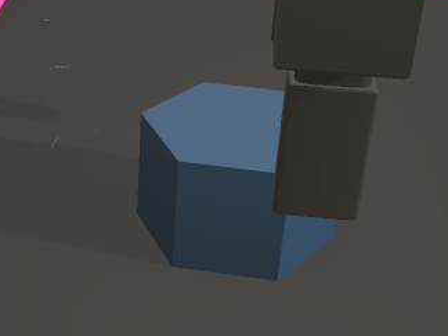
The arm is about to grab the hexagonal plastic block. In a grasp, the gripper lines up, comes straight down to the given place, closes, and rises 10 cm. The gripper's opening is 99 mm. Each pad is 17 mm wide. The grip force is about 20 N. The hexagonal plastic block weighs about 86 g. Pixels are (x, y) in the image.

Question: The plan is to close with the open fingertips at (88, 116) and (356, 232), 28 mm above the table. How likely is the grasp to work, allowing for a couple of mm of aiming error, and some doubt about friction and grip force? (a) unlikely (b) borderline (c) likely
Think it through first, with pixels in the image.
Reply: Way in: clear.
The fingers overlap it by 9 mm from their tips.
Width at the pads: 54 mm
Once gripped, the pads press on it head-on.
Weight: about 86 g
Center of mass: (238, 176), 16 mm horizontally from the middle of where it's gripped
The pads can hold that.
Answer: c
